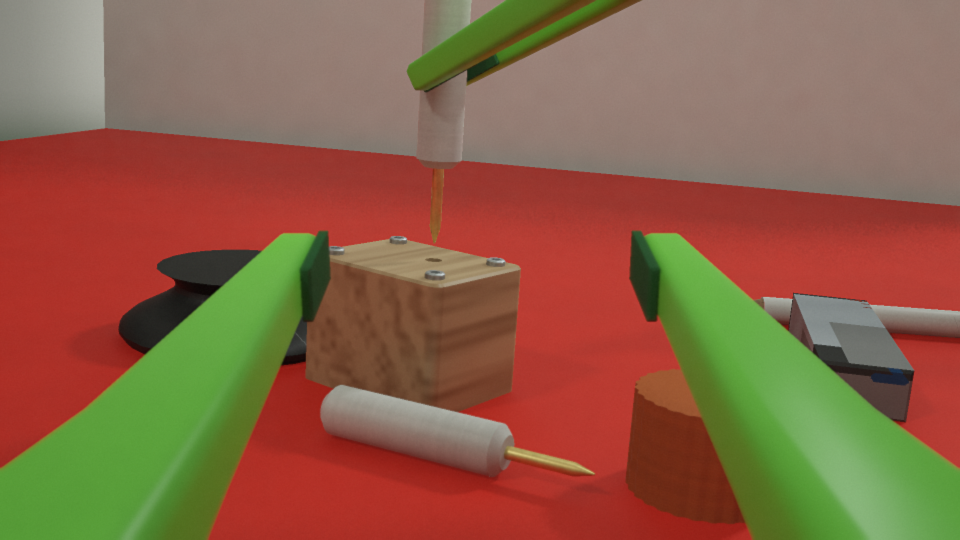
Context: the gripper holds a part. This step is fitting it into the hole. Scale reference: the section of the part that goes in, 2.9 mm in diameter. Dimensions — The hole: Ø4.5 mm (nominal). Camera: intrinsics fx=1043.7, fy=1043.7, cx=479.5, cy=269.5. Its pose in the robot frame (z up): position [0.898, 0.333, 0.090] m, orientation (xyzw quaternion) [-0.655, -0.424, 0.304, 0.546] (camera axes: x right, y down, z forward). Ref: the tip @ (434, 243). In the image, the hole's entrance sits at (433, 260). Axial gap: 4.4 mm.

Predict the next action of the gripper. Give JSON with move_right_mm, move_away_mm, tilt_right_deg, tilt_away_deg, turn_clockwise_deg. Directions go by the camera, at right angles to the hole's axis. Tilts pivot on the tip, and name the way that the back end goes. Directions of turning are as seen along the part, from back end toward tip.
{"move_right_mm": 0.0, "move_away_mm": 0.1, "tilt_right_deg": 0, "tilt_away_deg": 0, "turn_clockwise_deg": 0}
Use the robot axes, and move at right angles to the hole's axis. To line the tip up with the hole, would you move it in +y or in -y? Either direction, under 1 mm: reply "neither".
neither
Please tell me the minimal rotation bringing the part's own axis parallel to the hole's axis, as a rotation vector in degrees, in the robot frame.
[0, 0, 0]
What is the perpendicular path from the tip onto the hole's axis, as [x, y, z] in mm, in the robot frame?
[-0.1, 0.1, 0.0]
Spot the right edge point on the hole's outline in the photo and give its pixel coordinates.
(442, 260)
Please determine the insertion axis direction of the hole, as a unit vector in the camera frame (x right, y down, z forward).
[-0.06, 0.97, 0.22]
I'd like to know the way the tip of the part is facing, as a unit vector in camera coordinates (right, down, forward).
[-0.06, 0.97, 0.22]
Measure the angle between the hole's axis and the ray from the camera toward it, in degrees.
78 degrees
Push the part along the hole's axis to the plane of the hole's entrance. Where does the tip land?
(433, 260)
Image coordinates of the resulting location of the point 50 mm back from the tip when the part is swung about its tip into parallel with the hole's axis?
(445, 43)
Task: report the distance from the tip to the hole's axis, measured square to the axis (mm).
0 mm
